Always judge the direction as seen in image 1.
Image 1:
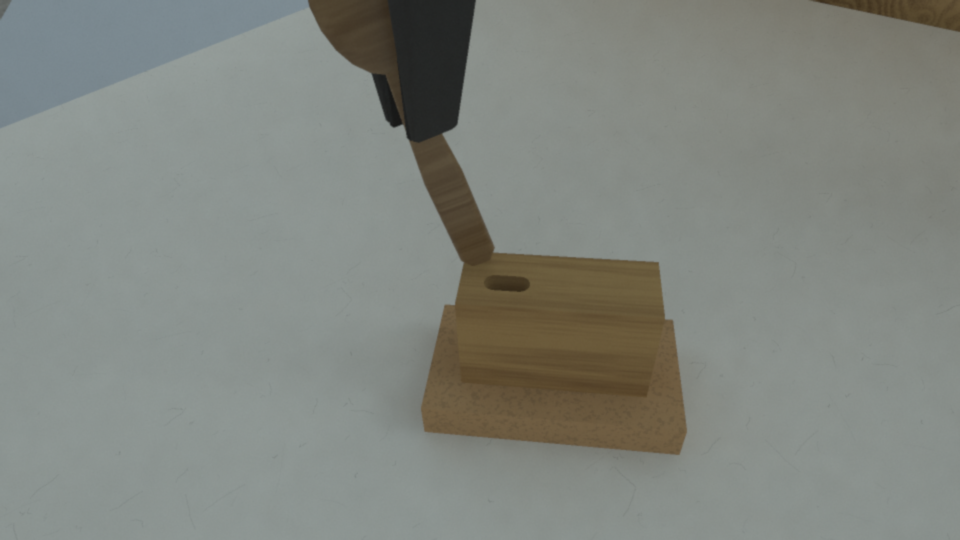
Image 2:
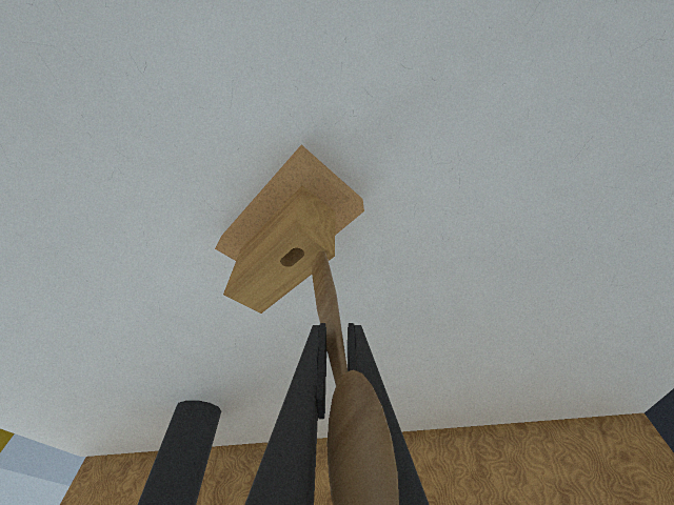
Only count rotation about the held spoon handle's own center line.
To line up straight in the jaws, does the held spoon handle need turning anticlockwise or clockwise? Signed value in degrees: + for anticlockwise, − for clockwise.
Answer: 25
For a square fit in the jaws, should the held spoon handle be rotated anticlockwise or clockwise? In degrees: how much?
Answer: Anticlockwise, 25°
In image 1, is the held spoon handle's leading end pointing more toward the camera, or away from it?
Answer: Away
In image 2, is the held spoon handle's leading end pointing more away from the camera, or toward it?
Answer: Away
